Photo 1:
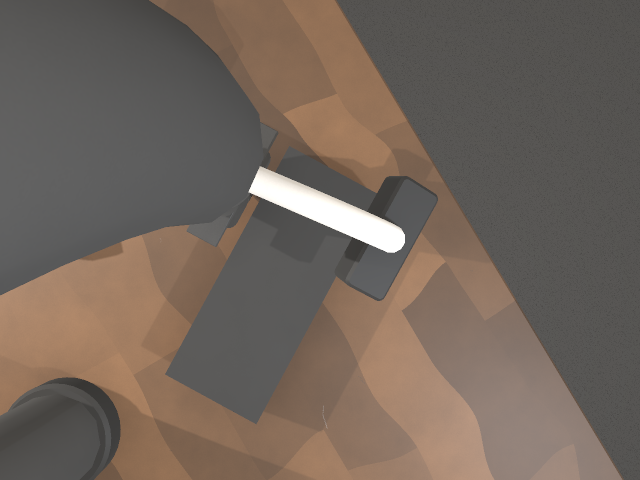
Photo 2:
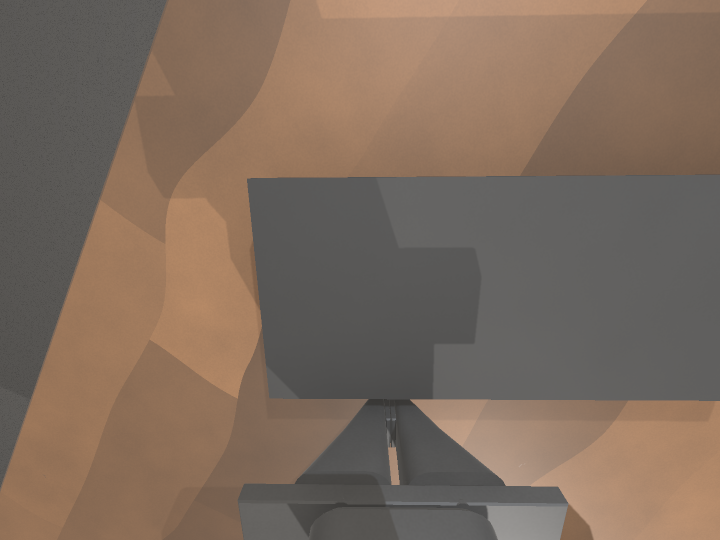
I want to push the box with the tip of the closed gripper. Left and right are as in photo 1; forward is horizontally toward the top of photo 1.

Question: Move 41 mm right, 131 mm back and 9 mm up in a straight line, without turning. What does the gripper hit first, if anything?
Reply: The box
